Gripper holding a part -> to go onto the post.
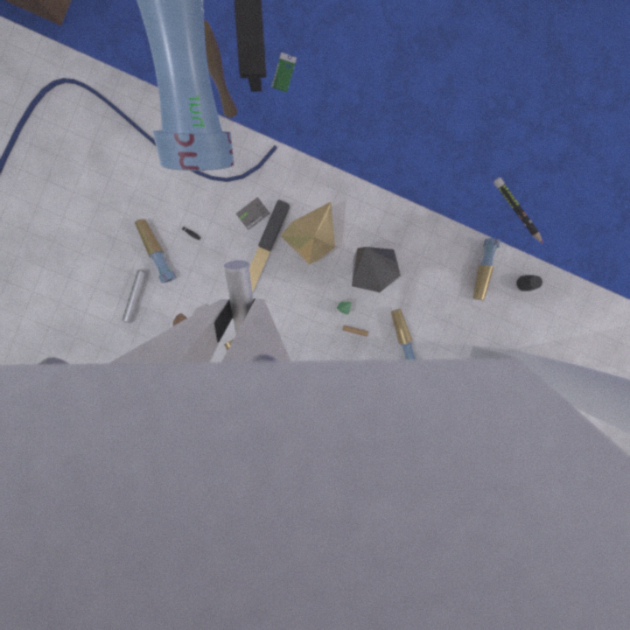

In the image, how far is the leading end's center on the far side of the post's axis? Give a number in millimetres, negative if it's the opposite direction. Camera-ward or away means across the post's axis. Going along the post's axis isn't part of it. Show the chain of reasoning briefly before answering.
Leading end at [198, 165], post at [236, 264]
Gap along the axis ≈ 29.1 mm
Pushed straight on, it lands at [216, 262]
Its miss has a component of 4.4 px to the far side
Scale that way ≈ 1.09 px/mm
Offset = 4.4 / 1.09 = 4.0 mm
Answer: 4.0
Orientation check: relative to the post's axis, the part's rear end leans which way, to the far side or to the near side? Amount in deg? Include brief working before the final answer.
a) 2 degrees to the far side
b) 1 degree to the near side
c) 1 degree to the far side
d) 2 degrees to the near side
If it were straight, the part would be seen about 85° from end-on
It's seen about 83° from end-on
Its rear end leans 85 - 83 = 2° to the near side, so its leading end points to the far side
Answer: d
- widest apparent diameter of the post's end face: 25 px
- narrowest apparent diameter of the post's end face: 9 px
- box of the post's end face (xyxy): [223, 260, 248, 269]
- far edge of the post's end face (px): [235, 260]
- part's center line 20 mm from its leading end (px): [183, 74]
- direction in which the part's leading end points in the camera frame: [-0.03, 0.83, 0.56]
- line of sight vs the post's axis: 69 degrees
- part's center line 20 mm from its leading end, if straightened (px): [182, 75]
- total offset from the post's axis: 7.4 mm
